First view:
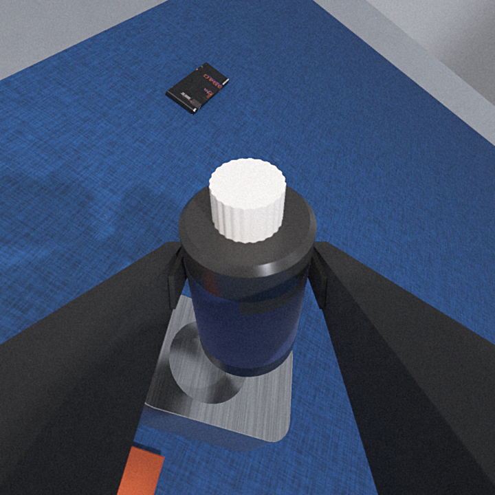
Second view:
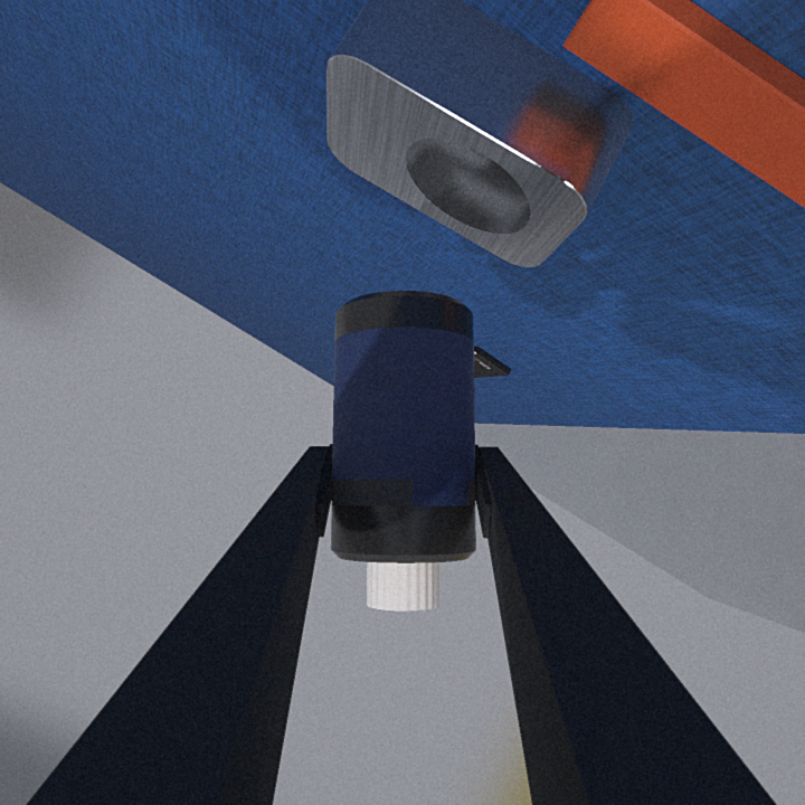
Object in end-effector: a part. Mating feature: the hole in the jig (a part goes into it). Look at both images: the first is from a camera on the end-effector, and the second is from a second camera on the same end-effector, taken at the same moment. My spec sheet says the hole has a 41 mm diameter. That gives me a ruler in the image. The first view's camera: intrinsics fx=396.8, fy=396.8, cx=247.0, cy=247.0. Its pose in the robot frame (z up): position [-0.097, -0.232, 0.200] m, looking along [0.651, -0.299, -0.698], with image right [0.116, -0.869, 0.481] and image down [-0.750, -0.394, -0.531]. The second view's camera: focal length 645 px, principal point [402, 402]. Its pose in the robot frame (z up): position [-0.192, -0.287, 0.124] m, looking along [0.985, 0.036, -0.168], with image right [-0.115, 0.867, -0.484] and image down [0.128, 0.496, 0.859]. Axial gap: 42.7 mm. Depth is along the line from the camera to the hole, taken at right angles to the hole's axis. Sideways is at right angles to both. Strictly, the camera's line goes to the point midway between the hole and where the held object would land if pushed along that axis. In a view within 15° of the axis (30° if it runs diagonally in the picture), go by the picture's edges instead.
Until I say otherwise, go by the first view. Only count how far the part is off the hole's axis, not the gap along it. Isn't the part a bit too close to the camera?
Yes

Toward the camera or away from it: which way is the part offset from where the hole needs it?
Toward

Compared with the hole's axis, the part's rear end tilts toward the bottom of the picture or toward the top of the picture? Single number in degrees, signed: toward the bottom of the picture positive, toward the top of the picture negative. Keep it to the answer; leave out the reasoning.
-22

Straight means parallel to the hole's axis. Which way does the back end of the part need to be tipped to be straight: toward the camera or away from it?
The back end needs to be tipped away from the camera.

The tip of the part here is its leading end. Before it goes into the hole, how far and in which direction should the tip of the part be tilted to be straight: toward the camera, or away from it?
20° toward the camera
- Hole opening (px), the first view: [209, 359]
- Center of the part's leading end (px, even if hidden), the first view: [247, 332]
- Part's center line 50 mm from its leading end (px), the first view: [247, 254]
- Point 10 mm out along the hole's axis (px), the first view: [218, 352]
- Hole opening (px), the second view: [466, 189]
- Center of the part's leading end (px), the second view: [404, 310]
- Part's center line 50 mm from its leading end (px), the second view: [403, 493]
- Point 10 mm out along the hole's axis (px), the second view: [450, 217]
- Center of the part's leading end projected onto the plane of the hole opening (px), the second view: [476, 186]
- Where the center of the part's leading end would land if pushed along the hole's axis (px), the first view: [204, 367]

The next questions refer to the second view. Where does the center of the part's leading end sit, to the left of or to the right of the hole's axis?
Right

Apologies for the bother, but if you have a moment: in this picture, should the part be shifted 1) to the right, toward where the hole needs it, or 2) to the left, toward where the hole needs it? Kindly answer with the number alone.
2
